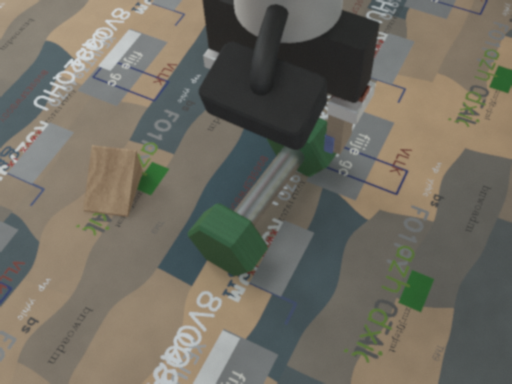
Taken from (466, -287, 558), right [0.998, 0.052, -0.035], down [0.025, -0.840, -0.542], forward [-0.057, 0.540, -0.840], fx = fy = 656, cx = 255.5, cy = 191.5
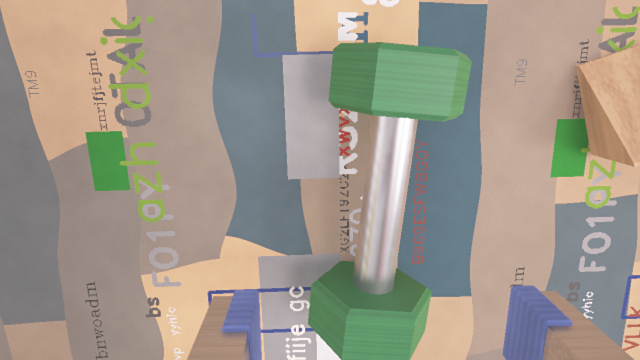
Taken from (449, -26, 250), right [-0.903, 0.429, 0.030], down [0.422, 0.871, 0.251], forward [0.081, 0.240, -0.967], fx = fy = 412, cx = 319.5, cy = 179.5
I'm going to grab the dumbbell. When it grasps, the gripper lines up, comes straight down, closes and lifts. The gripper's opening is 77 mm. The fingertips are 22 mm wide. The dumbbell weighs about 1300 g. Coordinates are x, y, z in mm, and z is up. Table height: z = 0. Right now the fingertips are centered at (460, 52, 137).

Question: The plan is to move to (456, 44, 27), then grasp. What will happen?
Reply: It's held firmly, and lifts cleanly.

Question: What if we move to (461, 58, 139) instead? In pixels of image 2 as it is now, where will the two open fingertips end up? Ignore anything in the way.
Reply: (265, 346) and (510, 341)

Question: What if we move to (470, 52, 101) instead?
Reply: (246, 282) and (439, 280)
